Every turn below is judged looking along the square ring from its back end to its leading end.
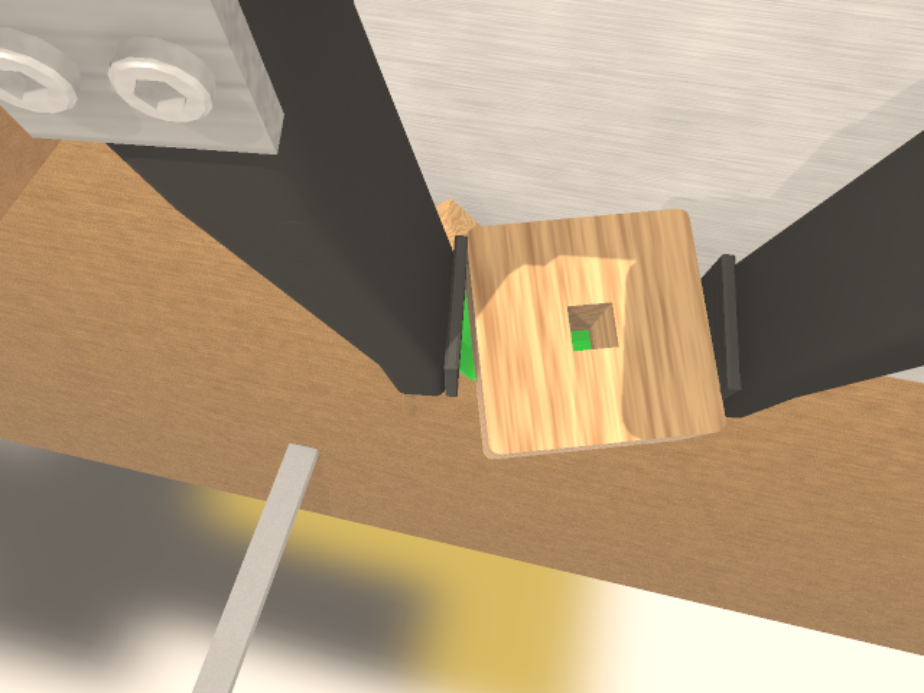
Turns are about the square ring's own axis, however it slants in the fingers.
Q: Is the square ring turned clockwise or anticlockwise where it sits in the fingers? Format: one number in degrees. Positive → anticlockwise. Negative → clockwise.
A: 9.9
